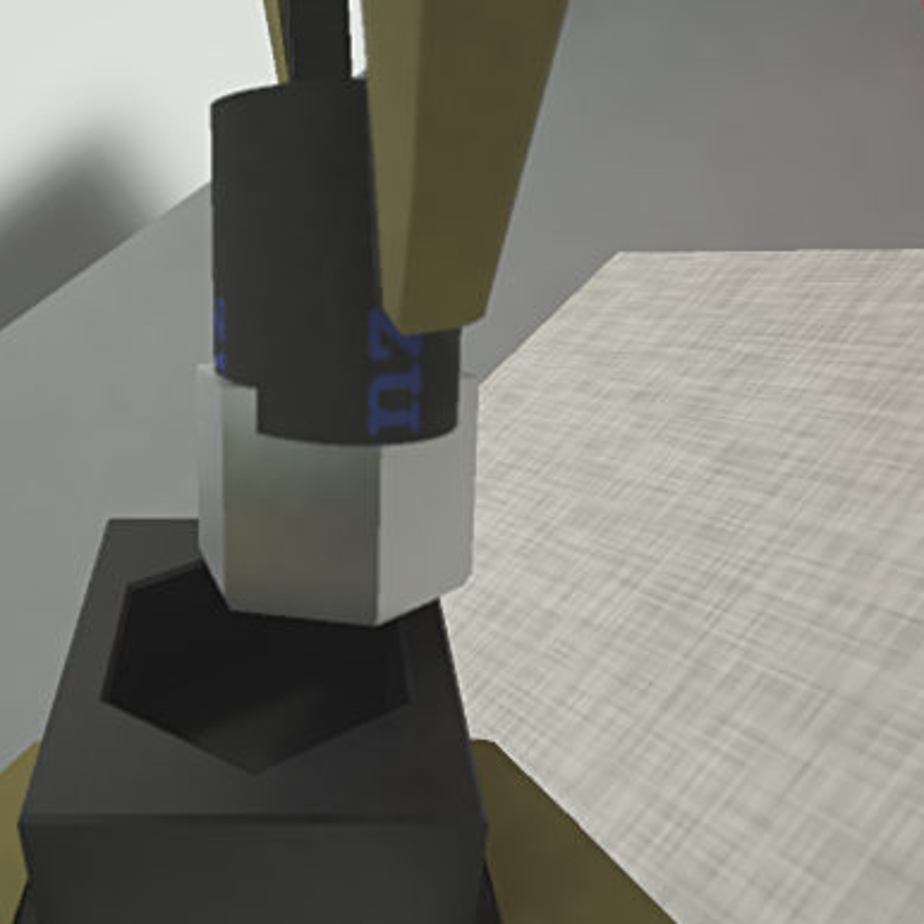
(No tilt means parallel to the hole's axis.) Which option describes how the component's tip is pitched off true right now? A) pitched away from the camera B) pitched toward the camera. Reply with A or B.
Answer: B

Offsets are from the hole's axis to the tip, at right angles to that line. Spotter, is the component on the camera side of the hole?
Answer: No

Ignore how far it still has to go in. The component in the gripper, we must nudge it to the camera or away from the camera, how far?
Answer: To the camera, 3.9 mm.

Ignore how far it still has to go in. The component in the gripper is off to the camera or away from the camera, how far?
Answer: Away from the camera, 3.9 mm.

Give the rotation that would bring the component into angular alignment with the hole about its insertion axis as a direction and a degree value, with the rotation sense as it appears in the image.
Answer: clockwise 15 deg

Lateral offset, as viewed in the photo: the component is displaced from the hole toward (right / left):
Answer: Right

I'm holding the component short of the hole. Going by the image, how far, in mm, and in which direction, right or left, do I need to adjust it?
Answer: 5.3 mm, left

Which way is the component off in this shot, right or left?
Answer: It's off to the right.
